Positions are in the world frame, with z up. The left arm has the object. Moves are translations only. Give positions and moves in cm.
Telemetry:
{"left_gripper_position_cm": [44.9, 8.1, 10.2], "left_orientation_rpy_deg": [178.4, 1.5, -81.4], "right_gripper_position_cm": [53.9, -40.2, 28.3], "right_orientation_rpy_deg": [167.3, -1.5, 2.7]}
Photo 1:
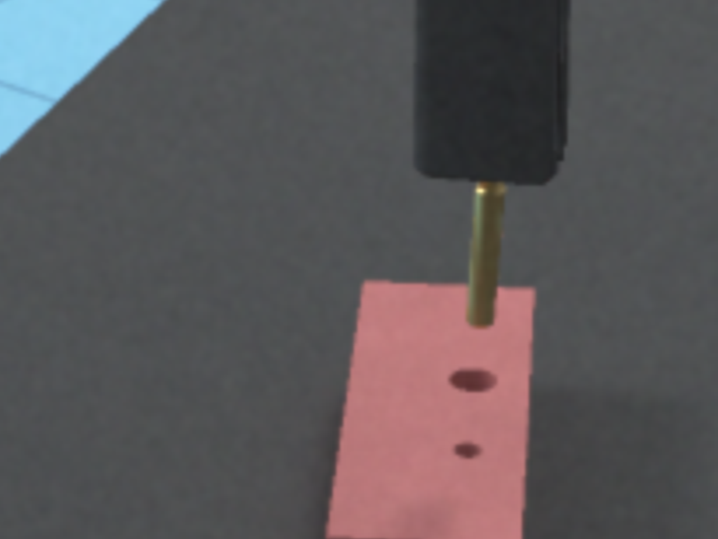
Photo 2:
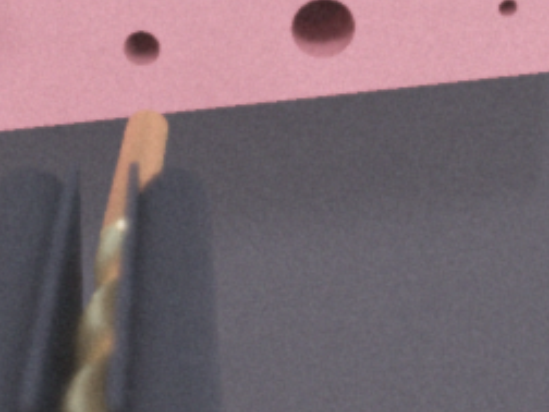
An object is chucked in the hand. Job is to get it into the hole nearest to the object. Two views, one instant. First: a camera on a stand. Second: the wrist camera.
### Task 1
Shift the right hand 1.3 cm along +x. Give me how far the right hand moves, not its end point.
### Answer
[1.3, 0.0, 0.0]

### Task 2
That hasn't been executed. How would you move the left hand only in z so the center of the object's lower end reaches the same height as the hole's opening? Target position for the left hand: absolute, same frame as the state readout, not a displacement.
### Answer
[44.9, 8.1, 8.0]
